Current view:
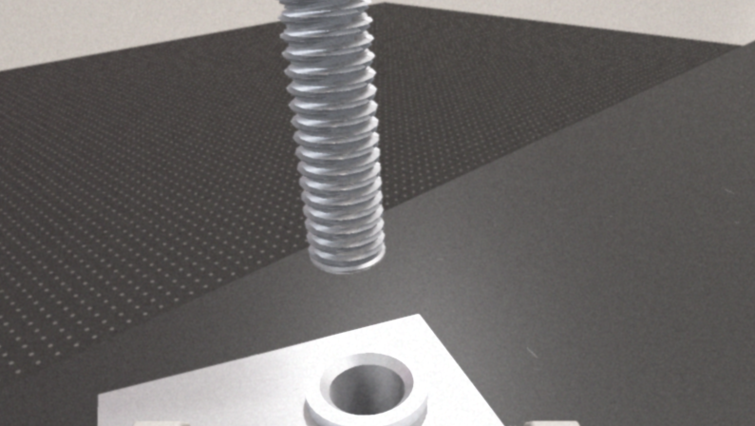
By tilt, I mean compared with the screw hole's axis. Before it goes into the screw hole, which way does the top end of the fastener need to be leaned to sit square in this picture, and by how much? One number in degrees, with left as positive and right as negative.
-2°
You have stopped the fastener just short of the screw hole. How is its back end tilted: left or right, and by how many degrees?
Left, 2°
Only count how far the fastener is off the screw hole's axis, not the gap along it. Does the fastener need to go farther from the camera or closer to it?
Closer to the camera, by 8.8 mm.
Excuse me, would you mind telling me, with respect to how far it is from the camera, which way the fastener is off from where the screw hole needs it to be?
Too far from the camera
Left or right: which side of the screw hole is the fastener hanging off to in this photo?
left
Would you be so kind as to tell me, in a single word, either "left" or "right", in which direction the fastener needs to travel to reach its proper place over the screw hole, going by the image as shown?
right
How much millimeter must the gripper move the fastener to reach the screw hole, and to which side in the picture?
2.4 mm to the right
